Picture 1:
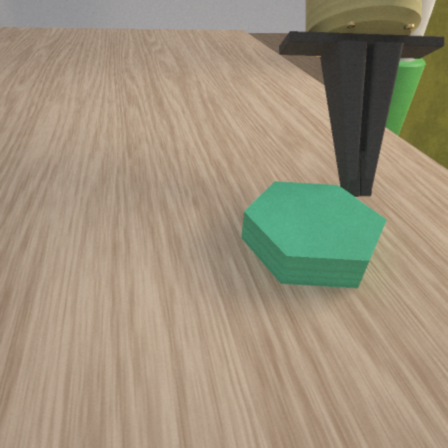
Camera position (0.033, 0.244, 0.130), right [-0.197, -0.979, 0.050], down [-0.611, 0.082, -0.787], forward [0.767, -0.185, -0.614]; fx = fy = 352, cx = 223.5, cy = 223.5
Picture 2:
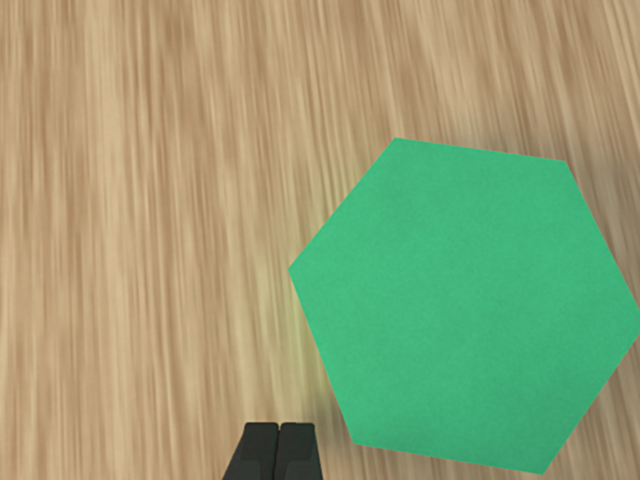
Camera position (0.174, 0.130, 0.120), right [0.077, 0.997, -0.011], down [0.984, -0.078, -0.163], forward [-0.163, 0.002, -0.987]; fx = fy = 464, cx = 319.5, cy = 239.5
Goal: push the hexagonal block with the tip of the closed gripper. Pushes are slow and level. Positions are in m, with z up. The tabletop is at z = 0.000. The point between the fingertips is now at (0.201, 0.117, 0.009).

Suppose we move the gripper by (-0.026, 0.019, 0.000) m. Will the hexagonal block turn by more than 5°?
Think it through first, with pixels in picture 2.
The push goes from (280, 440) to (352, 317).
In picture 2, it goes mostly up.
The center of mass is at (452, 297).
The push's line passes left of the center of mass.
Pushing up, left of the center of mass, turns it clockwise.
Answer: Yes
